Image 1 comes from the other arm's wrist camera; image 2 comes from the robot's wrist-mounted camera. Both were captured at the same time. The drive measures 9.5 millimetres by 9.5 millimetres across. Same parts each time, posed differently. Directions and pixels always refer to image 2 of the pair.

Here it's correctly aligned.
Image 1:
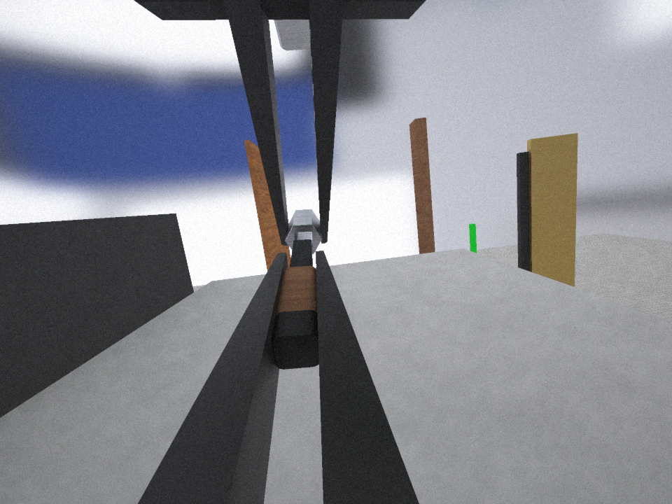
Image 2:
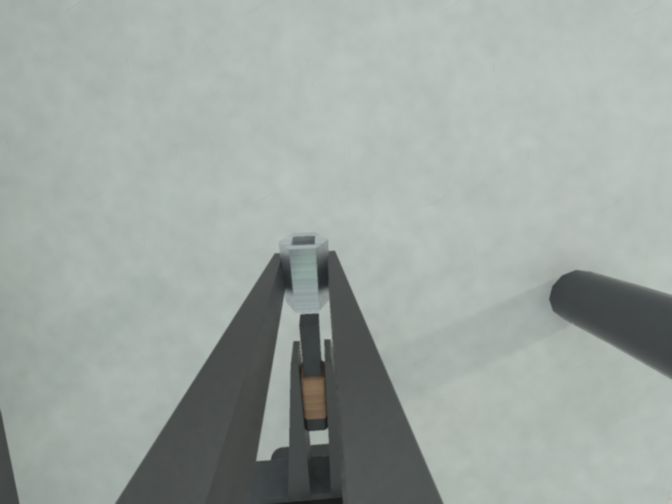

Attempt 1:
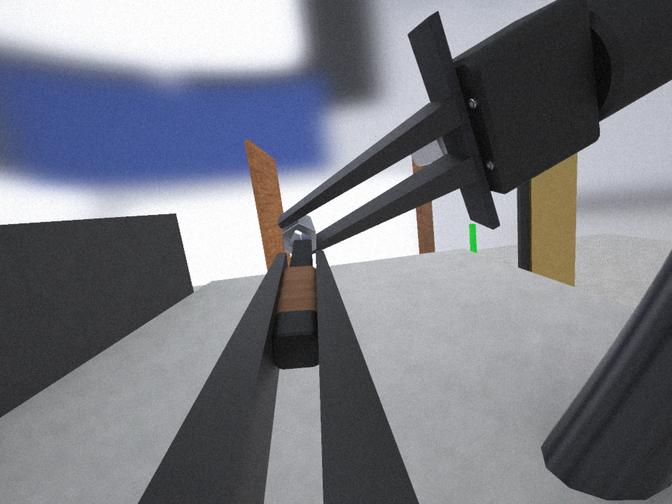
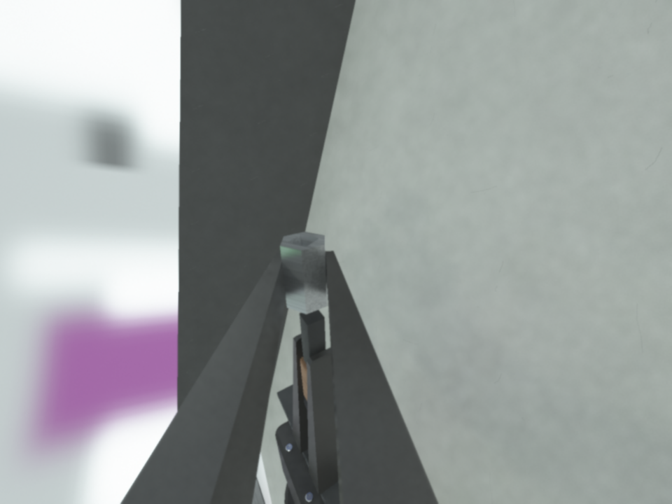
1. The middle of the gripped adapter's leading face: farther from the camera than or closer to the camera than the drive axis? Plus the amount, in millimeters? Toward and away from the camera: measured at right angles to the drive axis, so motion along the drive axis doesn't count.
Farther, 1.5 mm
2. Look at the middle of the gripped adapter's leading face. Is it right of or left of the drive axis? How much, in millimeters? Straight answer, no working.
Left, 1.4 mm
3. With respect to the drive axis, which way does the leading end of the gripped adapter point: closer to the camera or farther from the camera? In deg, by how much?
Closer, 6°
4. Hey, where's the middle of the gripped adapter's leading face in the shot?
(307, 300)
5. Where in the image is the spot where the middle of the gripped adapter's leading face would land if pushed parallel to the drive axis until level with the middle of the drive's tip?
(308, 313)

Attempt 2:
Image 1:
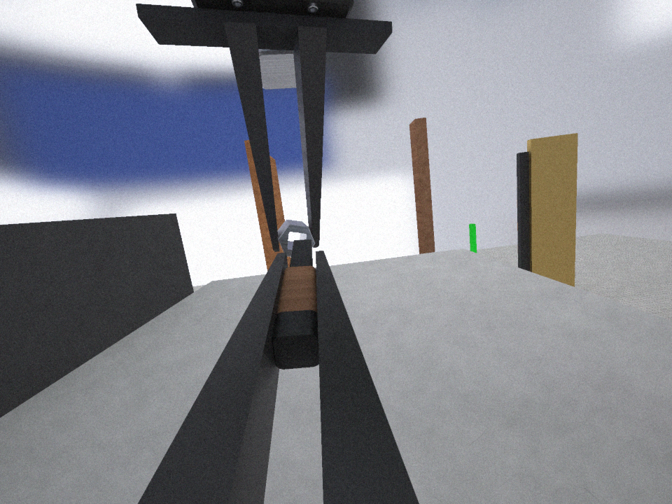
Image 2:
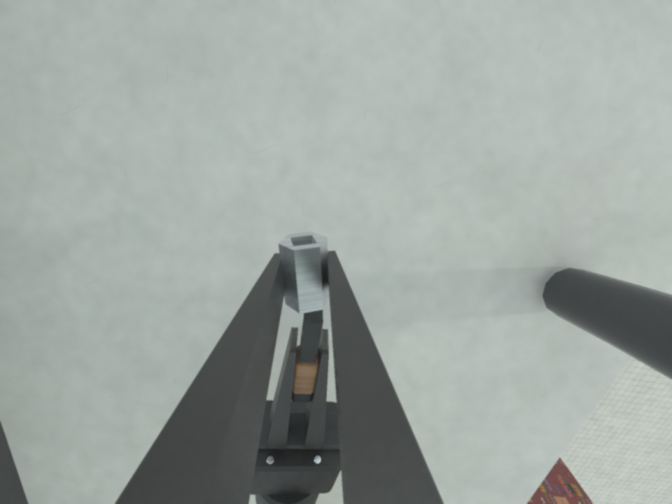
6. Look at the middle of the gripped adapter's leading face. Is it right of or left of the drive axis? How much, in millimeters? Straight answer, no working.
Left, 3.7 mm
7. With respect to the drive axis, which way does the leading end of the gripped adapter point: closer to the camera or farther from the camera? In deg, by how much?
Closer, 11°
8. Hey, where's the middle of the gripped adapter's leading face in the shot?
(307, 300)
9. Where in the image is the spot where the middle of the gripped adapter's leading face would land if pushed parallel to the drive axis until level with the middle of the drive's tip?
(305, 314)

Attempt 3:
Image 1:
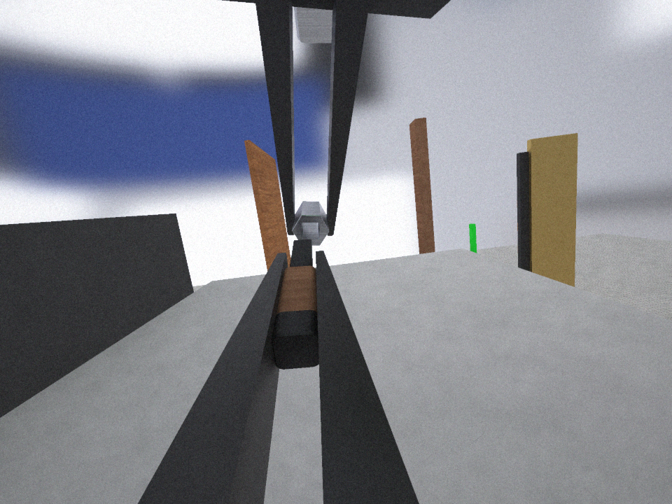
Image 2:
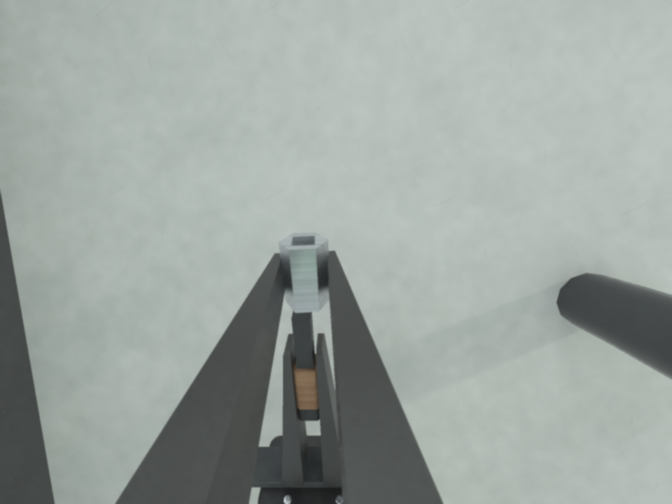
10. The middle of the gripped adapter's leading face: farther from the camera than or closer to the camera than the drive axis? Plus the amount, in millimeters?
Closer, 5.7 mm
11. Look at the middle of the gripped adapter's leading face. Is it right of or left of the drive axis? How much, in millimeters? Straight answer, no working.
Right, 3.5 mm
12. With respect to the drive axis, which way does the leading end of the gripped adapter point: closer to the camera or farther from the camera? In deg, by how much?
0°
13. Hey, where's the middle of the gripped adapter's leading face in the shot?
(307, 300)
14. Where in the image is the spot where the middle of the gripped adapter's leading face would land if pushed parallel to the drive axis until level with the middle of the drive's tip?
(309, 319)

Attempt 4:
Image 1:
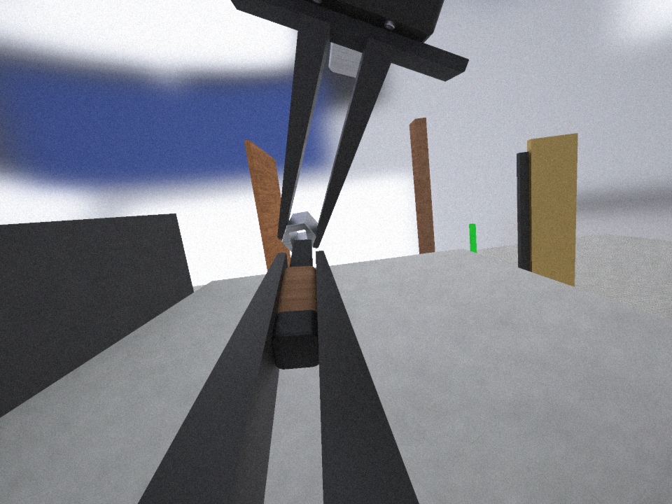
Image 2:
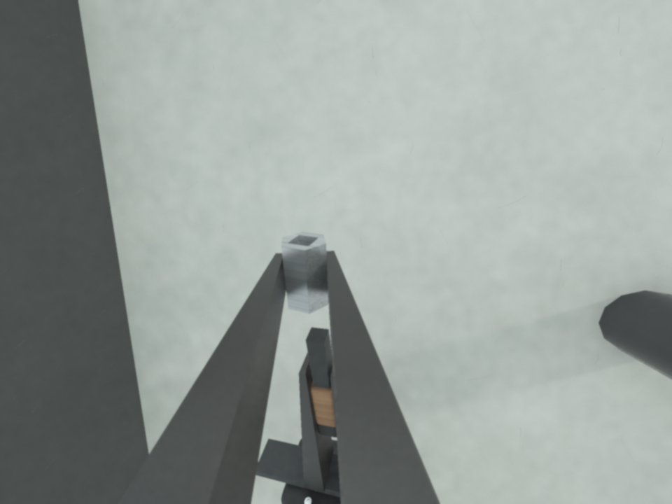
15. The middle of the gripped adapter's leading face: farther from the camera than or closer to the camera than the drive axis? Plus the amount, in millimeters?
Farther, 3.3 mm
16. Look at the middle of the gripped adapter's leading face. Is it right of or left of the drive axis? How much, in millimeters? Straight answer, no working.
Left, 2.0 mm
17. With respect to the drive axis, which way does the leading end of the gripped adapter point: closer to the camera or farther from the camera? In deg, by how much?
Closer, 2°
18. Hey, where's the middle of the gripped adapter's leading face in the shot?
(307, 300)
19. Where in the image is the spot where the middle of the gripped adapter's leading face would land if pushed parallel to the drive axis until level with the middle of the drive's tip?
(312, 330)

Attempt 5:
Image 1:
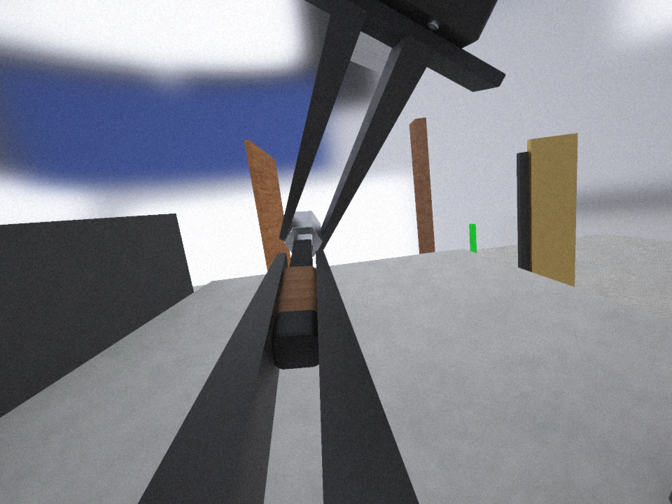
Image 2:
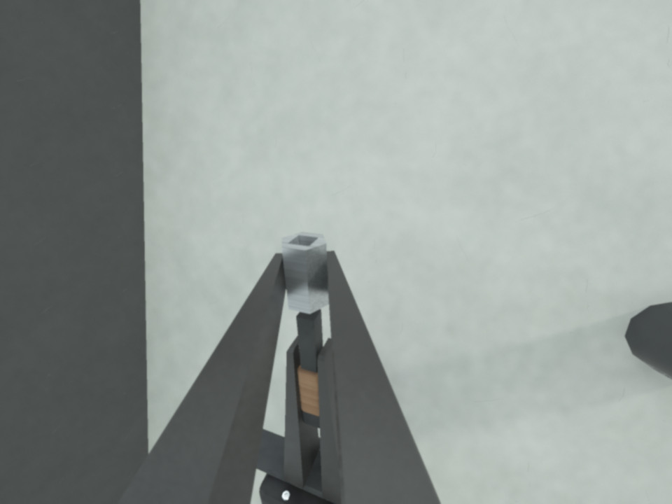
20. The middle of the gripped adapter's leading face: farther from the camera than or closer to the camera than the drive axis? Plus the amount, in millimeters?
0.0 mm
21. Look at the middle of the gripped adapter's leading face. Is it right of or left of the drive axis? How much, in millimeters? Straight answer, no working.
0.0 mm
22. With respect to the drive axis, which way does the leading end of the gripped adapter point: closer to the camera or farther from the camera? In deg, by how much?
0°
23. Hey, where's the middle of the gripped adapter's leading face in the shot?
(307, 300)
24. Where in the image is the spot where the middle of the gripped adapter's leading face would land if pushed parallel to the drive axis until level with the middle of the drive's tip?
(308, 313)
